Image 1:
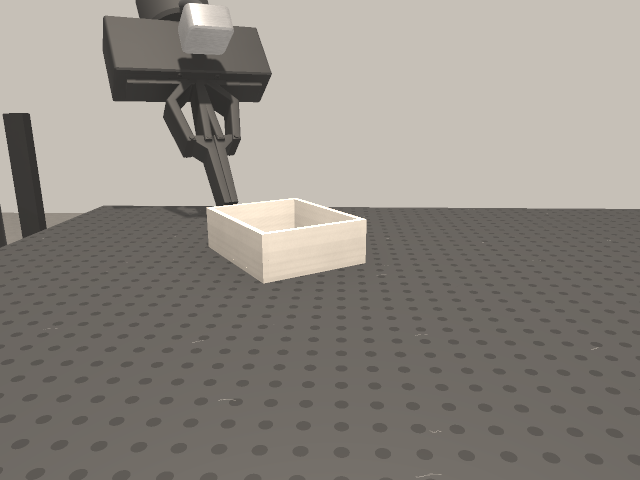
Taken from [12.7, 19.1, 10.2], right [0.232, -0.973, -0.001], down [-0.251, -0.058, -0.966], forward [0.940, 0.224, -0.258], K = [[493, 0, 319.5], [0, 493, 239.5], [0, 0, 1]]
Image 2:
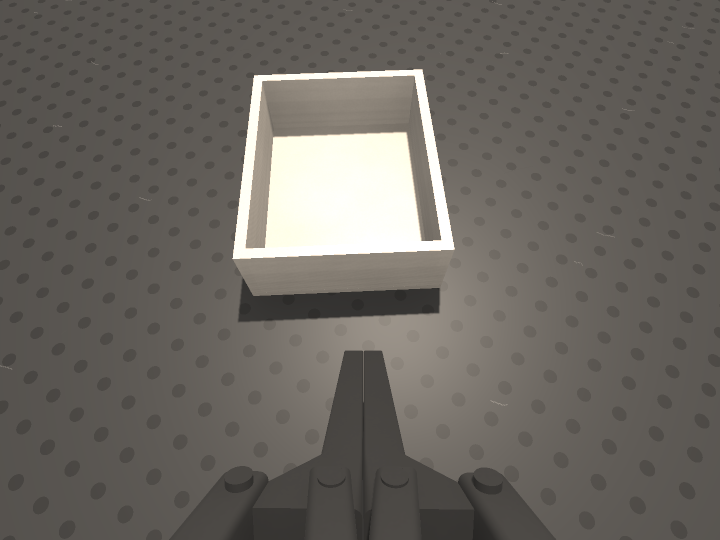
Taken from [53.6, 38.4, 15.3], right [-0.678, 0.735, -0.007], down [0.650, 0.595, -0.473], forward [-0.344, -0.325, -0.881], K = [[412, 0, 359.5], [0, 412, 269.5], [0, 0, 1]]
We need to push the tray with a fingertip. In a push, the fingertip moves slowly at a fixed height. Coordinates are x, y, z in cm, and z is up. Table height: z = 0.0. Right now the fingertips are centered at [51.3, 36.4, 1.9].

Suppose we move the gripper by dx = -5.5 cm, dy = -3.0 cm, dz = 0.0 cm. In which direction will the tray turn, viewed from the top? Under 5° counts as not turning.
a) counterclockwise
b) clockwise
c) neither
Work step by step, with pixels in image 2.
The push goes from [363, 384] to [401, 226].
In image 2, it goes mostly up.
The center of mass is at [342, 182]. Projected to the push's height, it's at [342, 170].
The push's line passes right of the center of mass.
Pushing up, right of the center of mass, turns it counterclockwise.
Answer: a
